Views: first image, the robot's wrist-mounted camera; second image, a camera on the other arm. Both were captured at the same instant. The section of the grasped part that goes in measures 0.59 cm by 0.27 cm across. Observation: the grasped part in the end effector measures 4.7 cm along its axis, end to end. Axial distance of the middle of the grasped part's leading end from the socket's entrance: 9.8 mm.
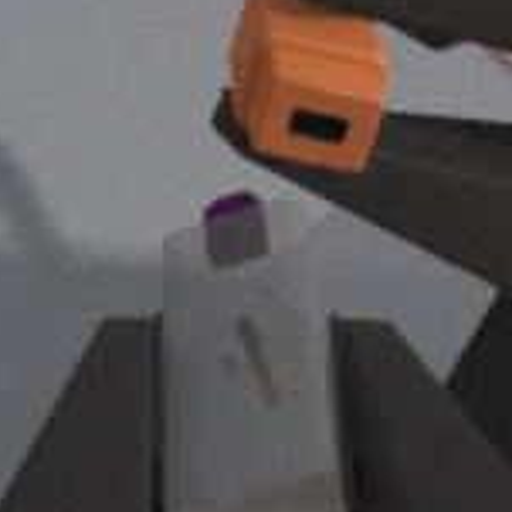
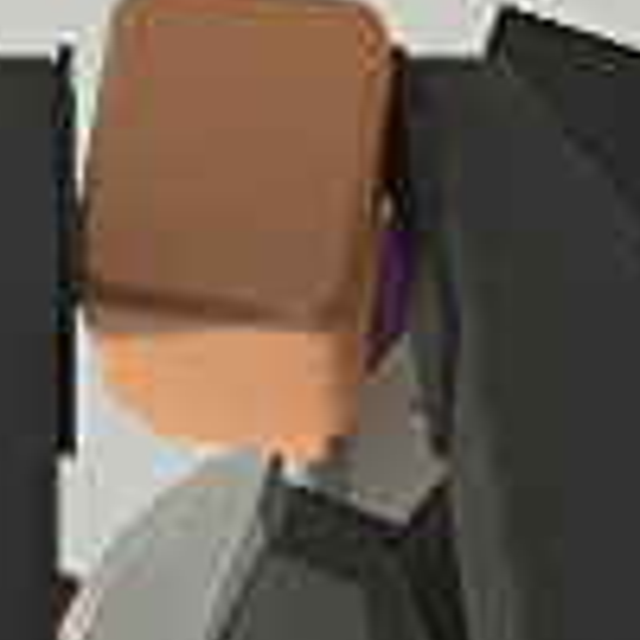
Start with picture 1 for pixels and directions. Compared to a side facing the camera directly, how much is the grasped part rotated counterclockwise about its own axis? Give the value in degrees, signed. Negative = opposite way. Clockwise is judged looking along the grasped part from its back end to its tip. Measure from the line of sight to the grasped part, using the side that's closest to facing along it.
14.1
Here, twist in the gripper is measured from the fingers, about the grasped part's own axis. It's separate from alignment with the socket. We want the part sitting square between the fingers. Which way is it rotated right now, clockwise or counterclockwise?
Right now it's rotated counterclockwise, by 20.2°.
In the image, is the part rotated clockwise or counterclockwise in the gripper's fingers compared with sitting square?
counterclockwise
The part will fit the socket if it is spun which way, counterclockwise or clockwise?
clockwise
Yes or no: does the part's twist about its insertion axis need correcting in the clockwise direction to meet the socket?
Yes
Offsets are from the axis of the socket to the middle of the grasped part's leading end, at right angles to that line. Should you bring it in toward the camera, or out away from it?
In toward the camera
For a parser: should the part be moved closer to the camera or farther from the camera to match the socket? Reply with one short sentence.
It should be moved closer to the camera.
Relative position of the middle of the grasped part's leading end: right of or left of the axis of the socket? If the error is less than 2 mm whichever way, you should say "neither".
left
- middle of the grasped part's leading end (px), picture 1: x=232, y=200
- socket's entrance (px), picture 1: x=318, y=126
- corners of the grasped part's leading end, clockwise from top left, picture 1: x=215, y=198, x=246, y=189, x=250, y=201, x=219, y=211
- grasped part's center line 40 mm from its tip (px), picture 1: x=254, y=458
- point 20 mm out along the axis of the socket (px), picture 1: x=337, y=224
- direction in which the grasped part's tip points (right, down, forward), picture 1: [0.01, -0.51, 0.86]
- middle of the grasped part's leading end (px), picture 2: x=380, y=249
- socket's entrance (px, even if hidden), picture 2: x=251, y=325
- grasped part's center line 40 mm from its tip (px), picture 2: x=380, y=461
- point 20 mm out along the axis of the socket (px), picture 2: x=265, y=442
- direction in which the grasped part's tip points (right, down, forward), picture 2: [-0.10, -0.52, -0.85]
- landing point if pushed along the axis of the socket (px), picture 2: x=380, y=182
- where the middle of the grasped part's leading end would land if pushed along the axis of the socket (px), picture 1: x=229, y=154
